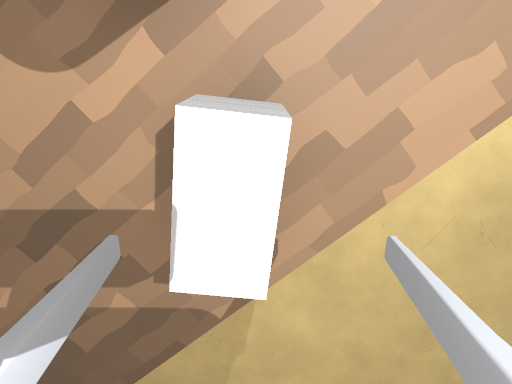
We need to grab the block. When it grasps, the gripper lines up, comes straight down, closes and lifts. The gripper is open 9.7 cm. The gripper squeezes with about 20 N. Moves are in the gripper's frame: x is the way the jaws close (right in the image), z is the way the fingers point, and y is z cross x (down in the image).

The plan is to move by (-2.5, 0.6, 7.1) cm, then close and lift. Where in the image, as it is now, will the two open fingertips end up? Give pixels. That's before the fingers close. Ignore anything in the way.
(121, 193) and (295, 194)

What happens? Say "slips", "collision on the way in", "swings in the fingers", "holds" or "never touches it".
holds
